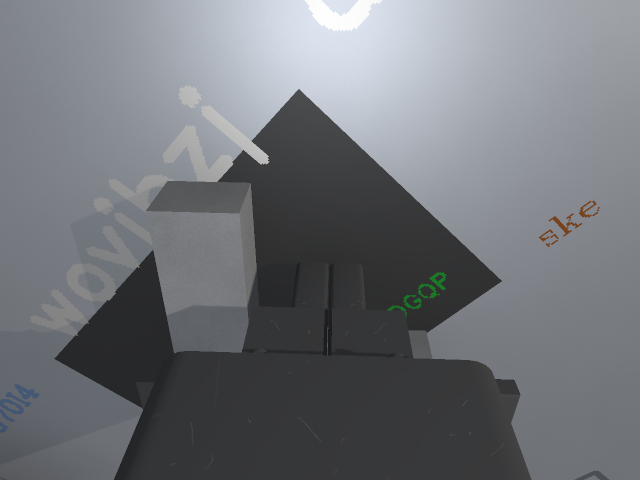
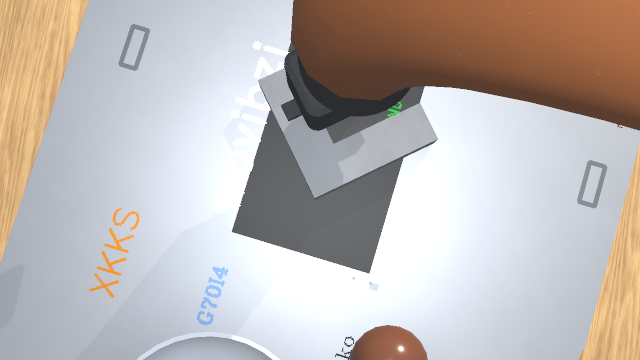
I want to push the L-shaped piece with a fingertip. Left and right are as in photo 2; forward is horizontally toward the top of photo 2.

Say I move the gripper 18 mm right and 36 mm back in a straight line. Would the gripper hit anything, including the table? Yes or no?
Yes
